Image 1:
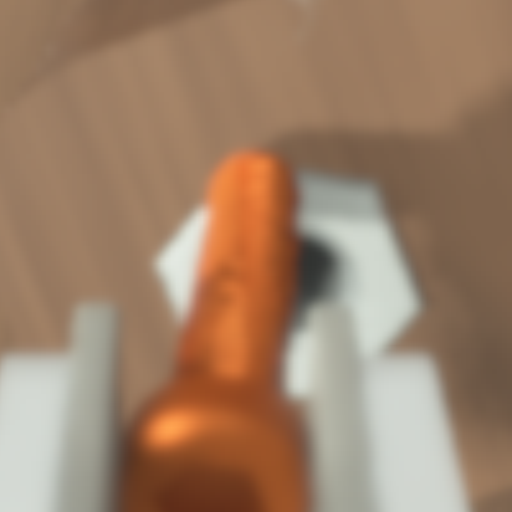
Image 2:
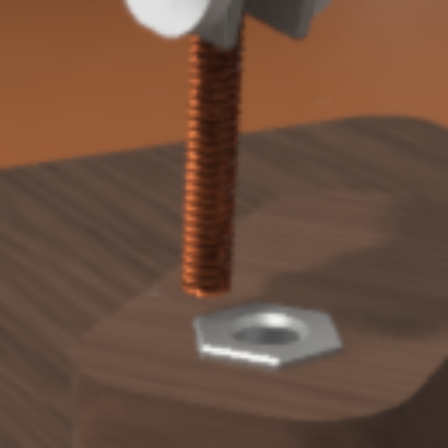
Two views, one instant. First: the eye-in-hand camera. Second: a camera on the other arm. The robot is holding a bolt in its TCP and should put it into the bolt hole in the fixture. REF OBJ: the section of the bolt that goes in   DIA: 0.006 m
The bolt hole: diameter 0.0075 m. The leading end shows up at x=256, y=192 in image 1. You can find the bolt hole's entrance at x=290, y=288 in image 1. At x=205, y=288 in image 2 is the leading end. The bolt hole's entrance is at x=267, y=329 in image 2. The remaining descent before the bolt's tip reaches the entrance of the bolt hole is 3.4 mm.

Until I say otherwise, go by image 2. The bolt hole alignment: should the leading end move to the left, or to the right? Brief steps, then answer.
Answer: Leading end at x=205, y=288, bolt hole at x=267, y=329
Gap along the axis ≈ 3.4 mm
Pushed straight in, it lands at x=205, y=316
Its miss has a component of 61.6 px to the left
Scale that way ≈ 8.83 px/mm
Offset = 61.6 / 8.83 = 7.0 mm
Answer: right
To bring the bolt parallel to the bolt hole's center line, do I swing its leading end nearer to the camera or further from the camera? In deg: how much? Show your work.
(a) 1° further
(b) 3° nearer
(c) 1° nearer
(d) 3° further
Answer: Leading end at x=205, y=288
20 mm back along its center line: x=213, y=121
If it were straight, that would be at x=206, y=118
The difference has a component of 2.5 px nearer to the camera
At about 2.45 px/mm, that's 2.5 / 2.45 = 1.0 mm
Its rear end leans asin(1.0 / 20) = 3° that way, so its leading end points further from the camera
Answer: b
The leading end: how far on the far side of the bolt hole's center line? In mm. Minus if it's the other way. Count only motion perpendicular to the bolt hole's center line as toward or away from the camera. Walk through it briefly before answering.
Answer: Image 2: leading end at x=205, y=288, bolt hole at x=267, y=329
Image 1: leading end at x=256, y=192, bolt hole at x=290, y=288
Let g be the gap along the axis, d the offset away from image 2's camera, and s the offset to the right in image 2
s ≈ -7.0 mm
In image 2 it looks 4.6 mm out along the axis: 0.93 g + 0.37 d + 0.01 s = 4.6
In image 1 it looks -6.0 mm out along the axis: 0.33 g - 0.7 d + 0.63 s = -6.0
Solving: g = 3.5 mm, d = 3.9 mm
Answer: +3.9
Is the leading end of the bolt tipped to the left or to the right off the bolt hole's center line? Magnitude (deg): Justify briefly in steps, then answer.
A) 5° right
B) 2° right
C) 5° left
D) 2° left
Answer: Leading end at x=205, y=288
20 mm back along its center line: x=213, y=121
If it were straight, that would be at x=206, y=118
The difference has a component of 7.2 px to the right
At about 9.01 px/mm, that's 7.2 / 9.01 = 0.8 mm
Its rear end leans asin(0.8 / 20) = 2° that way, so its leading end points to the left
Answer: D
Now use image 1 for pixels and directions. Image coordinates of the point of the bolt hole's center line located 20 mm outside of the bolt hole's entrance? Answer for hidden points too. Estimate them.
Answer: x=281, y=403
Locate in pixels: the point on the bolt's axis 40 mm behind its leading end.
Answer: x=214, y=495
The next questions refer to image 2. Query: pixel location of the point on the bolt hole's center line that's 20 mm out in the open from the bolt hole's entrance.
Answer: x=269, y=158
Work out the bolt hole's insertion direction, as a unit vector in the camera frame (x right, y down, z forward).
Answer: [0.00, 0.96, 0.26]
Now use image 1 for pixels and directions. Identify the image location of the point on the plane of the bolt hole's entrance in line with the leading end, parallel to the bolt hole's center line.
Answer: x=258, y=178
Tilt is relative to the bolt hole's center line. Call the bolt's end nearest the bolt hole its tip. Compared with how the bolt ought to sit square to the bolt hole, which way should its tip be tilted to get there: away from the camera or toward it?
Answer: Away from the camera
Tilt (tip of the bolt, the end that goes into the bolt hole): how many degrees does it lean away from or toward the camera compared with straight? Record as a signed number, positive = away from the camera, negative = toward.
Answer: -4°
